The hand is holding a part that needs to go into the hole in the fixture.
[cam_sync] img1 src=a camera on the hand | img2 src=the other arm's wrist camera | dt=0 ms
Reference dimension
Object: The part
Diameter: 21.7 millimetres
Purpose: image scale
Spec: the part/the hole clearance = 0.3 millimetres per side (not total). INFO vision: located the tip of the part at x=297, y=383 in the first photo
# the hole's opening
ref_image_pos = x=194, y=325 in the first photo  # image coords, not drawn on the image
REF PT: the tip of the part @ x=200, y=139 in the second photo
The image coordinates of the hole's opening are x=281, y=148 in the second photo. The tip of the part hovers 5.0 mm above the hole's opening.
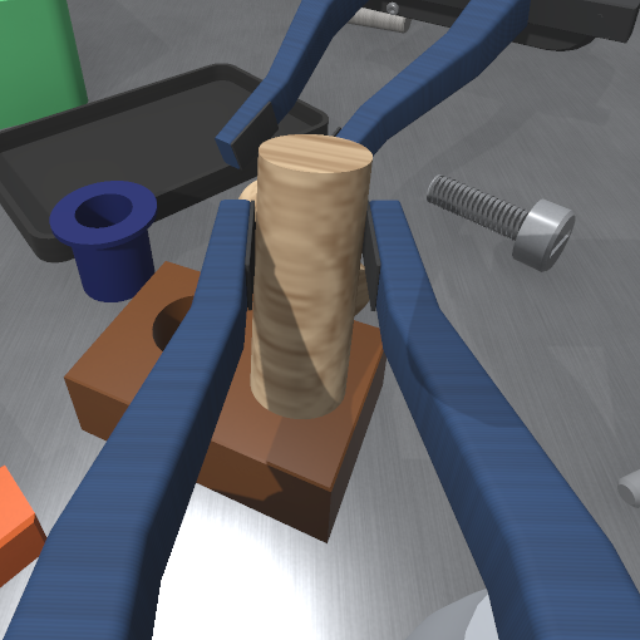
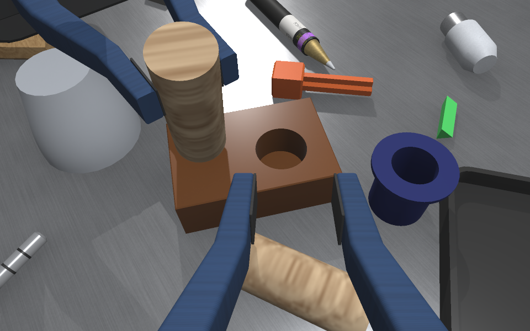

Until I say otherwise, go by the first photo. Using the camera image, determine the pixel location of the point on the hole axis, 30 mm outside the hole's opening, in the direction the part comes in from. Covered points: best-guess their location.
x=182, y=238

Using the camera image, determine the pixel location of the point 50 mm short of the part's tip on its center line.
x=313, y=180

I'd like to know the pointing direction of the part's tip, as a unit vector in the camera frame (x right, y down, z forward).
[-0.04, 0.92, 0.39]

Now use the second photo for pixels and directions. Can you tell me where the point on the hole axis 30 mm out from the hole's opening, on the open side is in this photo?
x=282, y=98

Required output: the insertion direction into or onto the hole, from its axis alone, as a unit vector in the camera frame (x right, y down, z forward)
[0.02, 0.58, 0.82]

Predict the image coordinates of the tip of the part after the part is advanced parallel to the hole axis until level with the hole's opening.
x=202, y=146

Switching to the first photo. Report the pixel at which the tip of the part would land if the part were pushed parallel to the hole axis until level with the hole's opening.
x=297, y=396

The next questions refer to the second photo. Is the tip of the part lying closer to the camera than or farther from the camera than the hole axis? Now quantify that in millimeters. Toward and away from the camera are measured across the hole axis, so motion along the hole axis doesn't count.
Farther, 5.8 mm

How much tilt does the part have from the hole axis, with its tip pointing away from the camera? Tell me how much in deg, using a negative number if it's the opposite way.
+12

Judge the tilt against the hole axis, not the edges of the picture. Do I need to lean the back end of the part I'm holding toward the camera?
No.

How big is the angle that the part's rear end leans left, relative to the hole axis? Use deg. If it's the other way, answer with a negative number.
-3

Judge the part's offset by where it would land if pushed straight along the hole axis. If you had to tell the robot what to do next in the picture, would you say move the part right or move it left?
I'd say move it right.
